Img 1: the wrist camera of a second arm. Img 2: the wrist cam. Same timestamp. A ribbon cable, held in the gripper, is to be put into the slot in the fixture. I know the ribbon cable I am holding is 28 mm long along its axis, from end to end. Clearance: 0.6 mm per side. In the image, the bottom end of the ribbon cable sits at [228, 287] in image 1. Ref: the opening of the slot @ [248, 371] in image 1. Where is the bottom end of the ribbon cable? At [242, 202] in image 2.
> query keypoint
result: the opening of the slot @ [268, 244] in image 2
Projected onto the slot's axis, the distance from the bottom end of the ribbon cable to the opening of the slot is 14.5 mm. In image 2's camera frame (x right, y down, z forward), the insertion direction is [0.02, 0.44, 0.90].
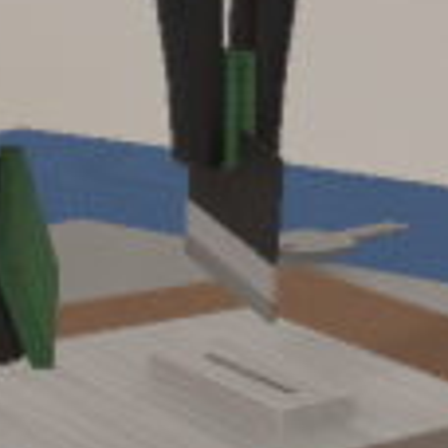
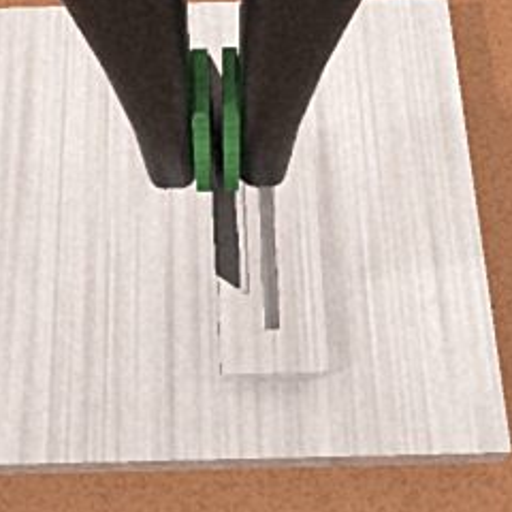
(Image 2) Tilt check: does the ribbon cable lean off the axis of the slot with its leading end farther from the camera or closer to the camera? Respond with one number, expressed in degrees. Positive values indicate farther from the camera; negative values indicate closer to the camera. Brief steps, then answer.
Leading end at [242, 202]
20 mm back along its center line: [222, 175]
If it were straight, that would be at [244, 130]
The difference has a component of 42.7 px closer to the camera
At about 7.62 px/mm, that's 42.7 / 7.62 = 5.6 mm
Its rear end leans asin(5.6 / 20) = 16° that way, so its leading end points farther from the camera
Final answer: 16
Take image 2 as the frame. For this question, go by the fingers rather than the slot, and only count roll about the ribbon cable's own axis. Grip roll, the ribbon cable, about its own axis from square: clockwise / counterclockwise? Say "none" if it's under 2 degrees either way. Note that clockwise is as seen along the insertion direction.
none
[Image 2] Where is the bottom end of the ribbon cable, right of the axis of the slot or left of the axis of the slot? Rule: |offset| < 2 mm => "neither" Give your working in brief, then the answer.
Leading end at [242, 202], slot at [268, 244]
Gap along the axis ≈ 14.5 mm
Pushed straight in, it lands at [241, 245]
Its miss has a component of 26.8 px left
Scale that way ≈ 6.9 px/mm
Offset = 26.8 / 6.9 = 3.9 mm
Final answer: Left
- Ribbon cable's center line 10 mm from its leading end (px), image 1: [231, 231]
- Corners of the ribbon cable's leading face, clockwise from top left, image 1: [185, 253], [190, 252], [273, 322], [269, 324]
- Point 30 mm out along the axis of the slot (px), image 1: [249, 187]
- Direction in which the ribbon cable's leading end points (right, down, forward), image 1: [-0.07, 0.84, 0.55]
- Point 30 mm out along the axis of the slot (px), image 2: [276, 147]
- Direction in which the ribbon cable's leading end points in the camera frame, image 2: [0.15, 0.18, 0.97]
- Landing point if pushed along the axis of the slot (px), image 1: [228, 375]
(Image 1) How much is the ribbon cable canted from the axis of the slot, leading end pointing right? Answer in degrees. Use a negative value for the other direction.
-2
